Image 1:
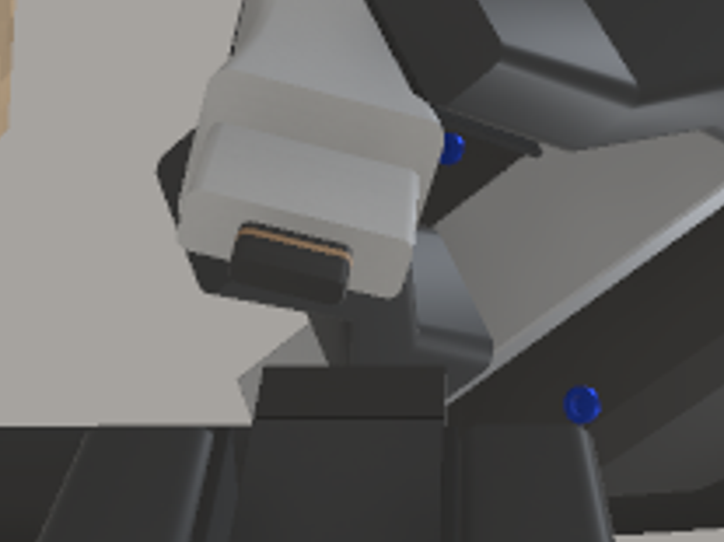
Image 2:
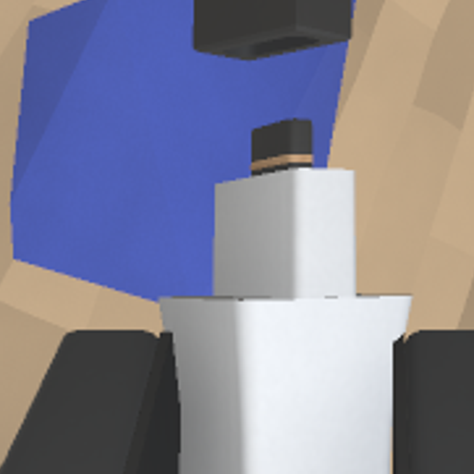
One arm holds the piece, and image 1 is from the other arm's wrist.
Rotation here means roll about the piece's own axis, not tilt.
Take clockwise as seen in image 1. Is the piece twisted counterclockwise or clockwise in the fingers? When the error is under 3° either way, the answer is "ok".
Counterclockwise

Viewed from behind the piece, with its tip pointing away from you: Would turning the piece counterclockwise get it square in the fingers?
Yes
